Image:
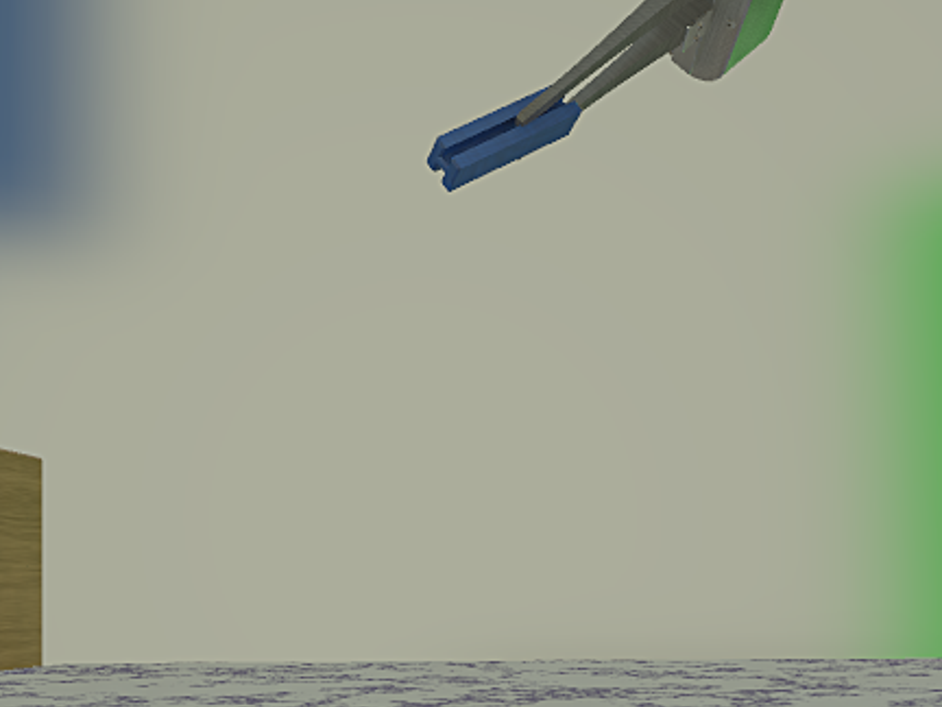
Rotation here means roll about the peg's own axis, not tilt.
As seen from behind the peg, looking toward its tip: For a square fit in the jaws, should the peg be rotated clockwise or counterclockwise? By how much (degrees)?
6.7° clockwise
